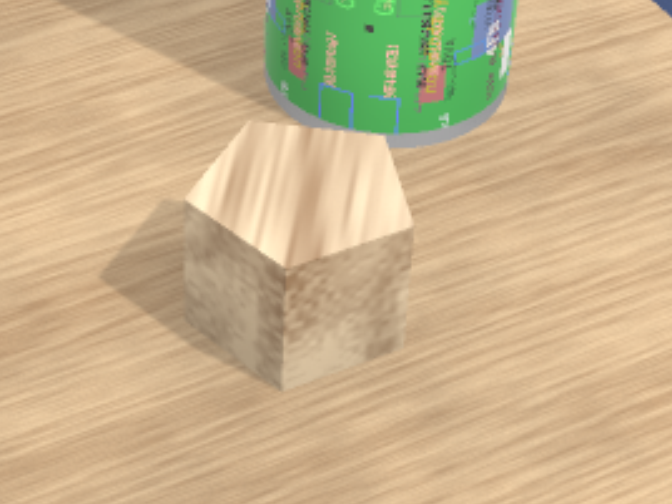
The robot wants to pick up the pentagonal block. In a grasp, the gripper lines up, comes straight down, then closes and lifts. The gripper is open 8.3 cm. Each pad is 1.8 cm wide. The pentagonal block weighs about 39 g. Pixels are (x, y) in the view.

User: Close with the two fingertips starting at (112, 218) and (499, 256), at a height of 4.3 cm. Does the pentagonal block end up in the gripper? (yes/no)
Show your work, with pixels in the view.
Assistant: Way in: clear.
Between the pads: nothing. They close 0.5 cm short of it.
Answer: no
